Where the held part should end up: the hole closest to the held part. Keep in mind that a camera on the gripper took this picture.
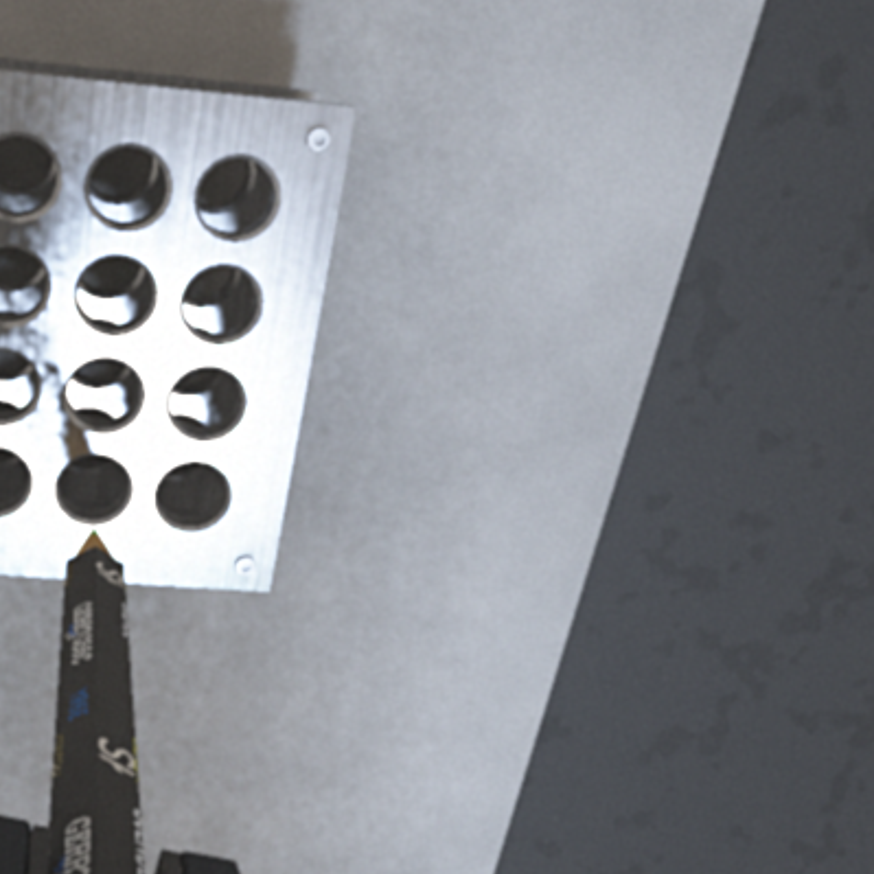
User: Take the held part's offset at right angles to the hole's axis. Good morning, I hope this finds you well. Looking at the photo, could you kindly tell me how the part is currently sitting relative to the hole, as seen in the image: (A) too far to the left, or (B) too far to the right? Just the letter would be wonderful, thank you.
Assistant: A
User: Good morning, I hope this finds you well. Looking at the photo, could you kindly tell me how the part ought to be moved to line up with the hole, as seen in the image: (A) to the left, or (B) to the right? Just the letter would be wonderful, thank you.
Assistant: B
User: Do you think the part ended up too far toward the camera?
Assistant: No
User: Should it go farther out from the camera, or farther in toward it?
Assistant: Farther in toward the camera, 5.0 mm.
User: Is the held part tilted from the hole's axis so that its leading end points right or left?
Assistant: right
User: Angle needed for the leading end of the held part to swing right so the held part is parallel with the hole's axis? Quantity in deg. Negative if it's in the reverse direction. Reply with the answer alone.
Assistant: -2
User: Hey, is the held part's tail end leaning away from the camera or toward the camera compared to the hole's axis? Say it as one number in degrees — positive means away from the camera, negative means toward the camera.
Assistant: -7
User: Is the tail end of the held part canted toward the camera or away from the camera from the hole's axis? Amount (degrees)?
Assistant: toward, 7 degrees
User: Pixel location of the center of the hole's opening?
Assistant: [93, 489]
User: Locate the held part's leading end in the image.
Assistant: [93, 531]
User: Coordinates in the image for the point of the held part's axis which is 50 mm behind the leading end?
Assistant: [93, 661]
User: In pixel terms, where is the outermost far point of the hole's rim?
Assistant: [97, 522]
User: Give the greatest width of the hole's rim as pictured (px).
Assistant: 72 px
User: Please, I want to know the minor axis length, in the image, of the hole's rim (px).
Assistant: 65 px
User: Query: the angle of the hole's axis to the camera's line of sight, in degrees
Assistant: 25 degrees
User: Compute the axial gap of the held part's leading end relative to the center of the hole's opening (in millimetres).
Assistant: 6.3 mm
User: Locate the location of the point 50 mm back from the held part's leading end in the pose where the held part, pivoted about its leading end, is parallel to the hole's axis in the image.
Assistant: [112, 697]
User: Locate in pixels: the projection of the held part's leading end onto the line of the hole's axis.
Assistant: [95, 505]
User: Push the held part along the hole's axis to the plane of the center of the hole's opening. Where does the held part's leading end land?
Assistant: [92, 515]
